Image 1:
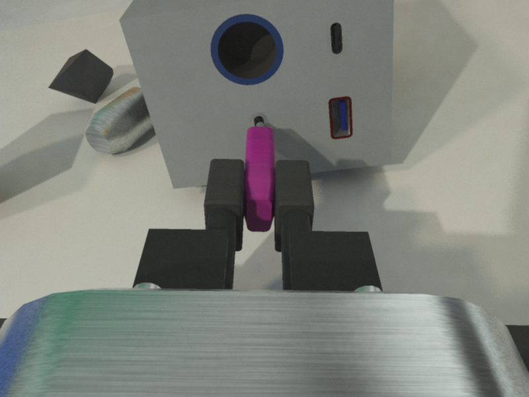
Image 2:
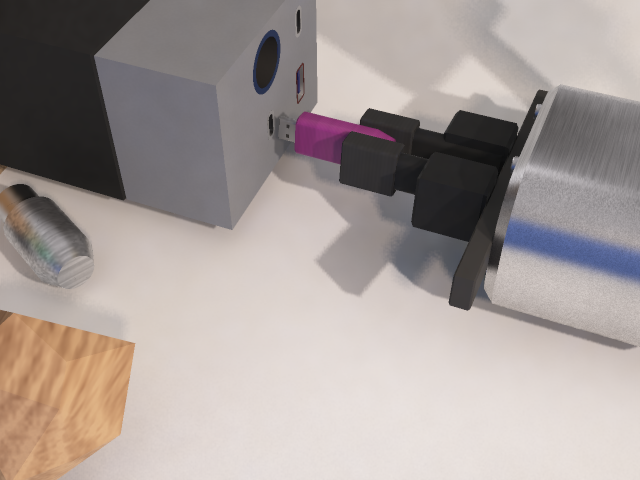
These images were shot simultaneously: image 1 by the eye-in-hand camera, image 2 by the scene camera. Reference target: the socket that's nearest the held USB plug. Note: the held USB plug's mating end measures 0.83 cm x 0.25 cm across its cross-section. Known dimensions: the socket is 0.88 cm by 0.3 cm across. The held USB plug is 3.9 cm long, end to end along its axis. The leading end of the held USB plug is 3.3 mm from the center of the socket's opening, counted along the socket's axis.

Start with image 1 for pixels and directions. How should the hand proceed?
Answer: Roll the held USB plug 9 degrees anticlockwise, as seen from its back end. Then push it straight in.

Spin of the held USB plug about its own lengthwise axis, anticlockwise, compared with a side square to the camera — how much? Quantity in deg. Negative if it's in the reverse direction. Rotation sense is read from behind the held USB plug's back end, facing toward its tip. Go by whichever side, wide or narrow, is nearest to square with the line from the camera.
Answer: 0
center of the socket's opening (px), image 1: [260, 128]
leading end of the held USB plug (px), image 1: [260, 133]
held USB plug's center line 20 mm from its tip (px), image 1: [259, 171]
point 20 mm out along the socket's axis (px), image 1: [259, 164]
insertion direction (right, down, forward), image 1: [0.00, -0.62, 0.79]
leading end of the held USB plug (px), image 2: [279, 127]
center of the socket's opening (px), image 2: [270, 125]
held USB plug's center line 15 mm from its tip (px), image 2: [321, 137]
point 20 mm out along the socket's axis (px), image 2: [326, 139]
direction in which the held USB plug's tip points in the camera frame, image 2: [-0.93, -0.27, 0.27]
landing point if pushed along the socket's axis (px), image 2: [271, 124]
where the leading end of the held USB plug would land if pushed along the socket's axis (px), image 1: [260, 128]
